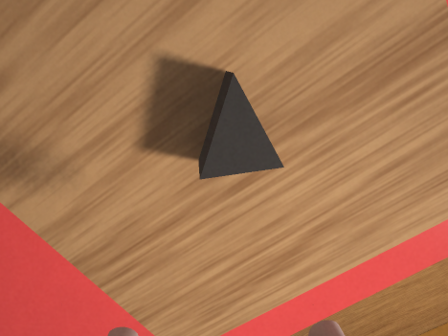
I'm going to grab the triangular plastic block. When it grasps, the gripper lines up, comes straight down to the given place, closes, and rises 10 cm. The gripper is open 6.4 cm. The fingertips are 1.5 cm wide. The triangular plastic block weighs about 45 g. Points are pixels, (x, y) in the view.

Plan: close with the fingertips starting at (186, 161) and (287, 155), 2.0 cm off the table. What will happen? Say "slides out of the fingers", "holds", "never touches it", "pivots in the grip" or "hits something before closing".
holds
